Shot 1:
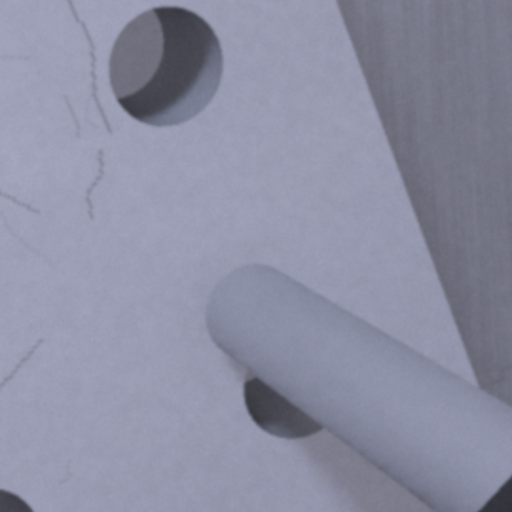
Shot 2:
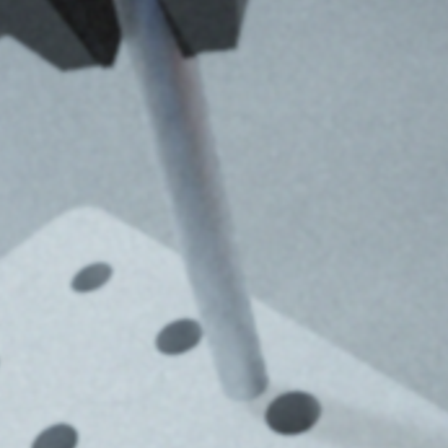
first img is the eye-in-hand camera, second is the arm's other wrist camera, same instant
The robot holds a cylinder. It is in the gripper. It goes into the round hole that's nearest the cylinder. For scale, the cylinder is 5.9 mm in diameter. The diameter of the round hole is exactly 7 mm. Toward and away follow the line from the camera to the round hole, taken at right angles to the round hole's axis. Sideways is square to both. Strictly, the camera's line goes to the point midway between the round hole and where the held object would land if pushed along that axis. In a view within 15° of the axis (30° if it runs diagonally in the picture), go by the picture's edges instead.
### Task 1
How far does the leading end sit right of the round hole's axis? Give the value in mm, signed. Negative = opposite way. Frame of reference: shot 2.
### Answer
-4.5
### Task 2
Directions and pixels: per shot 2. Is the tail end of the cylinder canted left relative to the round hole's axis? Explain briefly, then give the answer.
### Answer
Leading end at [245, 385]
30 mm back along its center line: [191, 179]
If it were straight, that would be at [183, 182]
The difference has a component of 8.7 px right
At about 10.49 px/mm, that's 8.7 / 10.49 = 0.8 mm
Its tail end leans asin(0.8 / 30) = 2° that way, so its leading end points left
=> no
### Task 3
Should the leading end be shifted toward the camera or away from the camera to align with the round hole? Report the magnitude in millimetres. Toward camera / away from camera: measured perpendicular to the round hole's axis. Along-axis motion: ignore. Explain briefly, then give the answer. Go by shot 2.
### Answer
Shot 2: leading end at [245, 385], round hole at [293, 412]
Shot 1: leading end at [249, 310], round hole at [296, 385]
Let g be the gap along the axis, d the offset away from shot 2's camera, and s the offset to the right in shot 2
s ≈ -4.5 mm
In shot 2 it looks 4.8 mm out along the axis: 0.65 g + 0.76 d + 0.03 s = 4.8
In shot 1 it looks -5.1 mm out along the axis: 0.41 g - 0.48 d + 0.77 s = -5.1
Solving: g = 1.8 mm, d = 4.9 mm
=> 4.9 mm toward
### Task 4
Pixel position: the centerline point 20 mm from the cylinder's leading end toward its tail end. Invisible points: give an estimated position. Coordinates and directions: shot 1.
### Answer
[376, 394]
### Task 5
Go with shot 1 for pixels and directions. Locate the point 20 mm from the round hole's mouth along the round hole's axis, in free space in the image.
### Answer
[416, 481]
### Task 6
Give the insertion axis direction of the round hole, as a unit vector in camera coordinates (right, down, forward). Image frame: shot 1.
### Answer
[-0.17, -0.33, 0.93]
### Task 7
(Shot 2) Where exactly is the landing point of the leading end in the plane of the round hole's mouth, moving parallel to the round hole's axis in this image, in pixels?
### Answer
[248, 394]
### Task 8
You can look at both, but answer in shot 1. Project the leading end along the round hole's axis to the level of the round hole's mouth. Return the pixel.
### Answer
[241, 304]
